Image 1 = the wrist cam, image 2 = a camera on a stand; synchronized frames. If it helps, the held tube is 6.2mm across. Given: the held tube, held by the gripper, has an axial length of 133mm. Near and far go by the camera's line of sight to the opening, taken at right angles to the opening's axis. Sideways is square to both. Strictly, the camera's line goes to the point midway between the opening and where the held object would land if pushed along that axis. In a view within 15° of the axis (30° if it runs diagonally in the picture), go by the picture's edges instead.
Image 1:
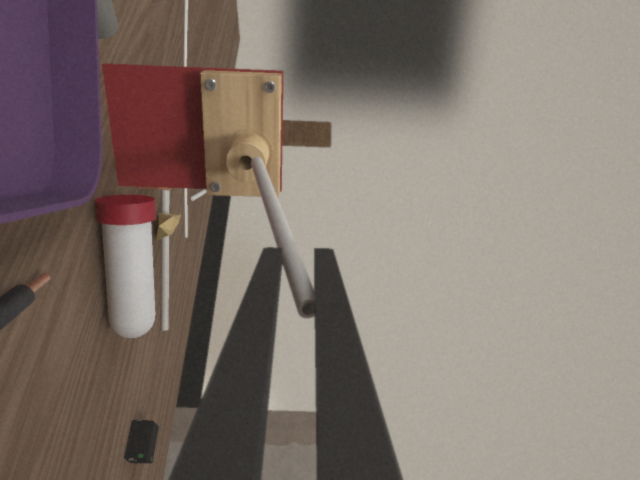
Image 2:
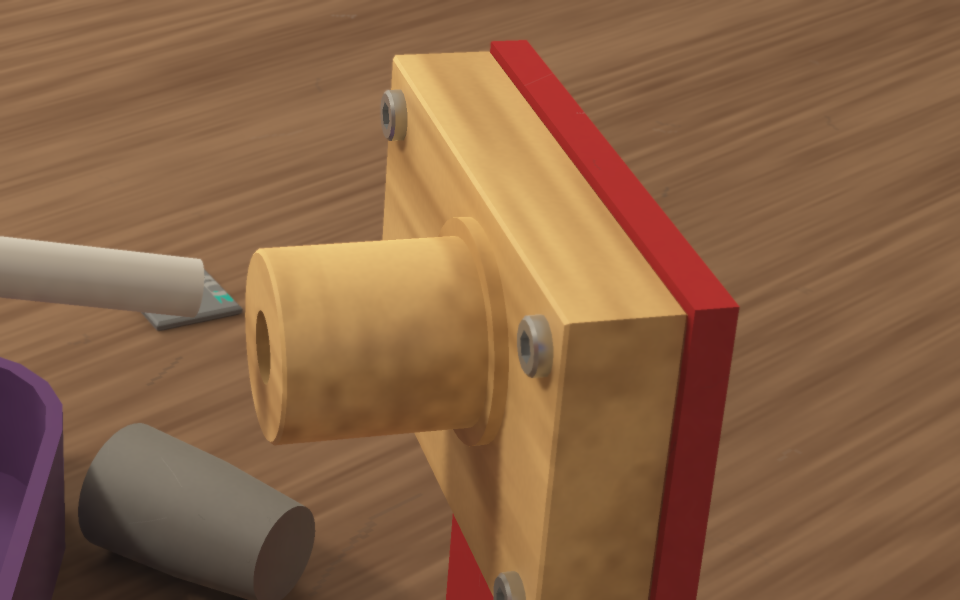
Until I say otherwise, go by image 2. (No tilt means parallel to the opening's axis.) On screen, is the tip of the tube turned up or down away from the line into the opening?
down
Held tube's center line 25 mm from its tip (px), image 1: (262, 178)
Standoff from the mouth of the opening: 6.8 mm
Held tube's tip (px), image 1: (257, 162)

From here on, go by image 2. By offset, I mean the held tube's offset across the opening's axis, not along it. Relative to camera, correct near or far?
Far

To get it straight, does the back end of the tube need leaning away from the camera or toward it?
Away from the camera

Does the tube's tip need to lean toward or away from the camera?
It needs to lean toward the camera.
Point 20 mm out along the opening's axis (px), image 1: (240, 174)

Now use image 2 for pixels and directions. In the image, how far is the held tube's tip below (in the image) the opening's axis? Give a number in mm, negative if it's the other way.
-6.7

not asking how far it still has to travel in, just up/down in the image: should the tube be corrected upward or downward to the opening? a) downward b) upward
a
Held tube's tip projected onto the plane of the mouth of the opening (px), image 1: (258, 158)
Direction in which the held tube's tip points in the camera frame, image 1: [-0.20, -0.43, 0.88]
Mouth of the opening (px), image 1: (245, 162)
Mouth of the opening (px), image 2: (263, 347)
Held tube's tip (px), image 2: (196, 288)
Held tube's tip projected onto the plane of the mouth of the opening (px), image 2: (260, 283)

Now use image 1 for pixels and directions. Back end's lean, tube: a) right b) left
a
